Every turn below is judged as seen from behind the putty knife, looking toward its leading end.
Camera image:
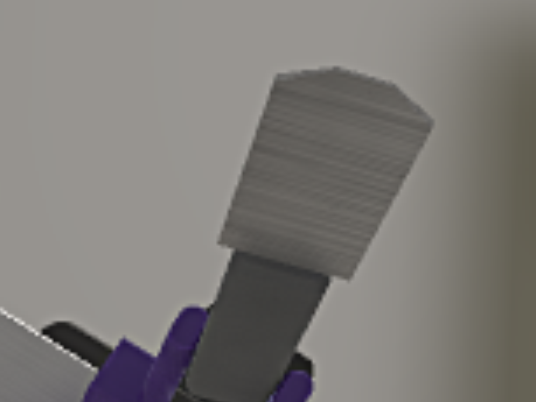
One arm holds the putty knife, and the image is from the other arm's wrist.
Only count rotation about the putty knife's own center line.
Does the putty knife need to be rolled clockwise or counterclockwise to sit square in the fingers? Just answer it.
Counterclockwise

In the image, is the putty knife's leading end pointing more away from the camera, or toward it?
Toward
